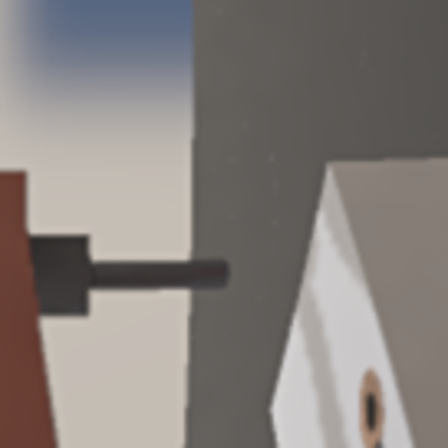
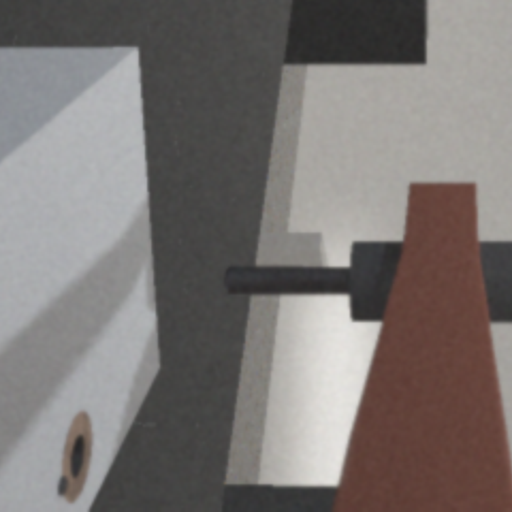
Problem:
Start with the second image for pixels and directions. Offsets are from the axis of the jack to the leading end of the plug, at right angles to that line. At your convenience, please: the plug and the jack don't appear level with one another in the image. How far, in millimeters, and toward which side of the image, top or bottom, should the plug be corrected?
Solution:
Toward the bottom, 21.3 mm
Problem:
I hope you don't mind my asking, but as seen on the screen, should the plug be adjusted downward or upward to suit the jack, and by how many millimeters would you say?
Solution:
Downward, 21.3 mm
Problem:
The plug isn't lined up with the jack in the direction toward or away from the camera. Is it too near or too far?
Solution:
Too far
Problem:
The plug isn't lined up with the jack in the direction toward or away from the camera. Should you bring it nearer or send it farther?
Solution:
Nearer
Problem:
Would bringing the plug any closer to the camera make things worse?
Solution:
No
